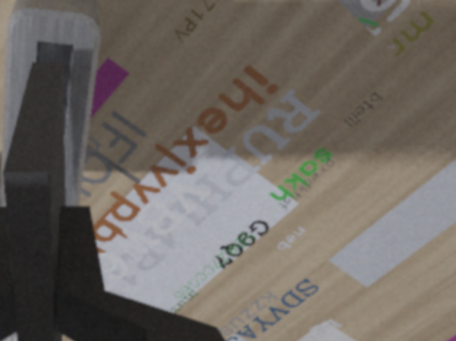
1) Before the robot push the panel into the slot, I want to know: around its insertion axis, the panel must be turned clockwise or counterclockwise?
Clockwise
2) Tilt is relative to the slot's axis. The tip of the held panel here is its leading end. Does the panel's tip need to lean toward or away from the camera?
It needs to lean toward the camera.
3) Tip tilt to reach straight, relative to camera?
2° toward the camera.
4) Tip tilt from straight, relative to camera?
2° away from the camera.
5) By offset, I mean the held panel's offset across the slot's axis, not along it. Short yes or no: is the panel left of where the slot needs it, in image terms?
No
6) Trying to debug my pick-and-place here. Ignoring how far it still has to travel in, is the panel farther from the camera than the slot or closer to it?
Farther
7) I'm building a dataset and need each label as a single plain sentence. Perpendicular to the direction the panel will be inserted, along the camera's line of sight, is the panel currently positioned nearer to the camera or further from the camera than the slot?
It is positioned further from the camera.
